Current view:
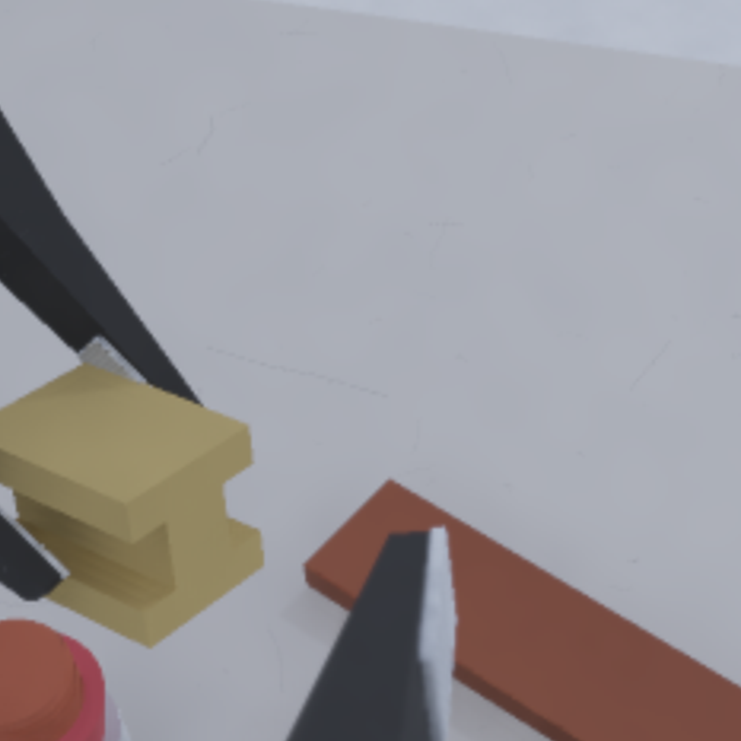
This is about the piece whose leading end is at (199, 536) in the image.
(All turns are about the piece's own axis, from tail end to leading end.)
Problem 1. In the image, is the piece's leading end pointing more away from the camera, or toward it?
Toward

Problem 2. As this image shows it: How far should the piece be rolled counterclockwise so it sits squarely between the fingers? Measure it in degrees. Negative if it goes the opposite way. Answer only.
16

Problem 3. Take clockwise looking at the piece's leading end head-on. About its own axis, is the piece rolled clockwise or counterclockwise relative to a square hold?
Clockwise

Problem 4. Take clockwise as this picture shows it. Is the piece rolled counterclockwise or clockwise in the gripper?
Clockwise

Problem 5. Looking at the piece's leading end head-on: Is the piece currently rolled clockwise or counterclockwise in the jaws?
Clockwise
